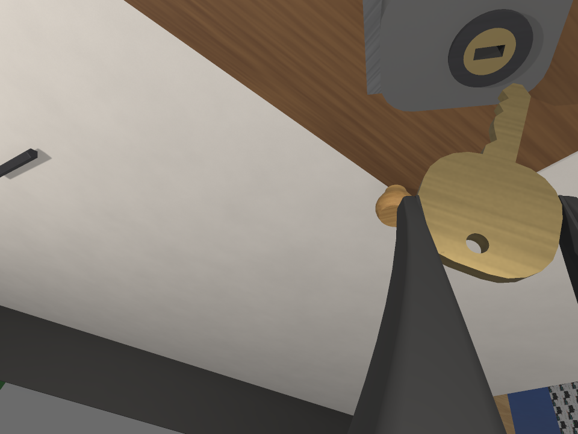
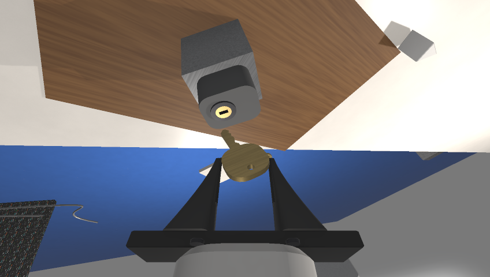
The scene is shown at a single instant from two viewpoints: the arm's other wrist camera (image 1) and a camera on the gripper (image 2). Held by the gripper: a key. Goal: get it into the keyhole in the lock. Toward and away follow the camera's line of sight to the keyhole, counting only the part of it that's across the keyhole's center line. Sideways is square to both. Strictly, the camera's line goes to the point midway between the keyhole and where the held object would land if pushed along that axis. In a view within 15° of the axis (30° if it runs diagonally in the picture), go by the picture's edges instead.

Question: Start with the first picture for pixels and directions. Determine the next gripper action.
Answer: Tilt the key's rear end 22 degrees right and 2 degrees to the near side, pivoting on its tip. Twist it 12 degrees counterclockwise, as seen from its rear end. Move the key 0.002 m left and 0.002 m to the near side. Then push it straight in.
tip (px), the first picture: (514, 88)
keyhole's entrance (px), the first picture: (488, 52)
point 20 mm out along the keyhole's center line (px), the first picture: (505, 87)
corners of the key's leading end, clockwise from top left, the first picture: (513, 82), (522, 84), (516, 93), (507, 91)
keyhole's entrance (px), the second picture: (223, 112)
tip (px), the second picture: (223, 131)
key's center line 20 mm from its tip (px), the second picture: (234, 146)
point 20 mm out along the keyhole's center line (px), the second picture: (227, 131)
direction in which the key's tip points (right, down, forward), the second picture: [-0.42, -0.51, 0.75]
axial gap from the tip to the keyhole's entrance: 0.019 m
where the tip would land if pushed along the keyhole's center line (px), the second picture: (220, 112)
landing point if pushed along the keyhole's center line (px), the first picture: (498, 54)
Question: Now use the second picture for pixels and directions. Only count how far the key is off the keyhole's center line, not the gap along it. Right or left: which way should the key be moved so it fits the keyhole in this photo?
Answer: right
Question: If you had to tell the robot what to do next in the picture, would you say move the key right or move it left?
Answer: I'd say move it right.
